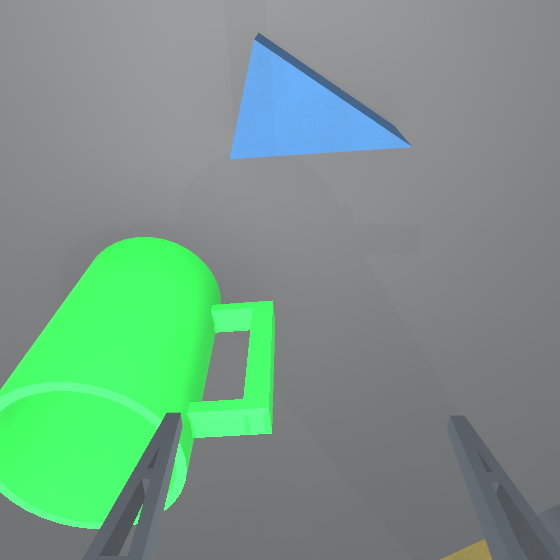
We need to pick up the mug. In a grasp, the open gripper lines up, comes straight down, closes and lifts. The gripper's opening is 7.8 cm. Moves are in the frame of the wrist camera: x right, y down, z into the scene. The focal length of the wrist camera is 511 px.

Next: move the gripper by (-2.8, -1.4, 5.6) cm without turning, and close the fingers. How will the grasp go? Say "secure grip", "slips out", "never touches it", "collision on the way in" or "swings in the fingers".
secure grip
